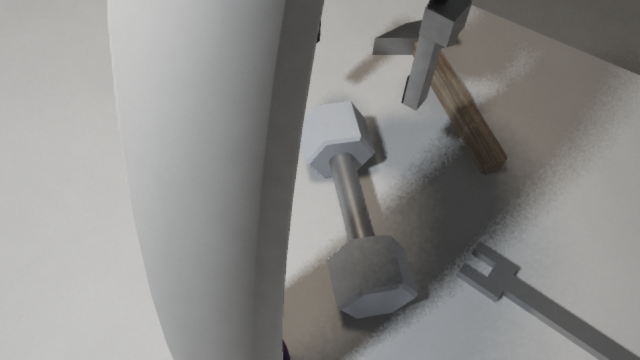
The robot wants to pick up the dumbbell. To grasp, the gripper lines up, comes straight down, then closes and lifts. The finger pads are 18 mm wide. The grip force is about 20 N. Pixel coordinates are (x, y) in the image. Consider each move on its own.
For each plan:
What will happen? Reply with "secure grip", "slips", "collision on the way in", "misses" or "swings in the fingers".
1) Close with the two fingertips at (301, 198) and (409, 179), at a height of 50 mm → misses
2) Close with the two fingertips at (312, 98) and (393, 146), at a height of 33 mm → slips
